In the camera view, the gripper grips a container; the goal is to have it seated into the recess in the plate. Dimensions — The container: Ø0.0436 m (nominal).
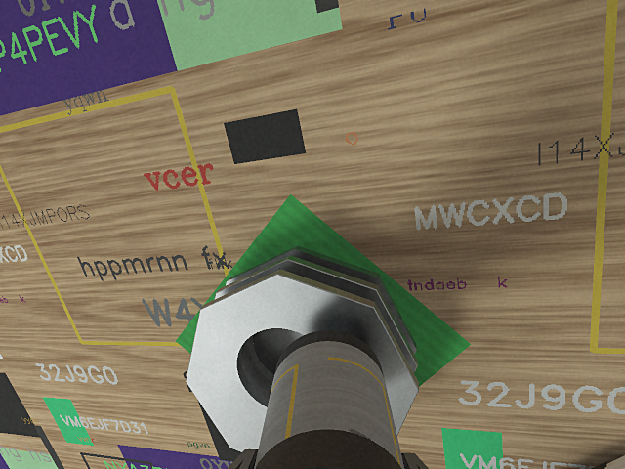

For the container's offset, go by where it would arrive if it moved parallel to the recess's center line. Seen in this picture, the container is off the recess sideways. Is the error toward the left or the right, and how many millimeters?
Toward the right, 18.6 mm
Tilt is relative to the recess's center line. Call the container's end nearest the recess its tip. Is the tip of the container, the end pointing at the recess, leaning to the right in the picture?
No
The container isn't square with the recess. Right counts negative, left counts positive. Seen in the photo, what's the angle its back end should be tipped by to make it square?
8°
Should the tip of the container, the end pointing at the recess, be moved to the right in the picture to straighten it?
Yes
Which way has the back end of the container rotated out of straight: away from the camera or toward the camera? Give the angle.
Toward the camera, 6°
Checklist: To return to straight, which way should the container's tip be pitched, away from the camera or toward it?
The tip should be pitched 6° toward the camera.
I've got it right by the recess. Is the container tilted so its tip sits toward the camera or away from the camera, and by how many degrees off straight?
Tip away from the camera, 6°
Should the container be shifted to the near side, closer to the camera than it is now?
No
